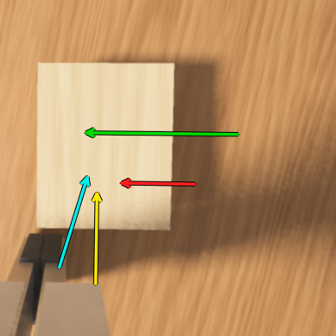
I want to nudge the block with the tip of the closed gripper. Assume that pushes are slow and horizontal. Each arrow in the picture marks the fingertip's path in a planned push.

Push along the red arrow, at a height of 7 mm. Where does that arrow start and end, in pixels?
From (194, 184) to (122, 183)

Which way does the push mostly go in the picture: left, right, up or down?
left

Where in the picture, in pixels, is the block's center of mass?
(99, 144)

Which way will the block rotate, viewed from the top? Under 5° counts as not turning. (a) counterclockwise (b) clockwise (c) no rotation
b
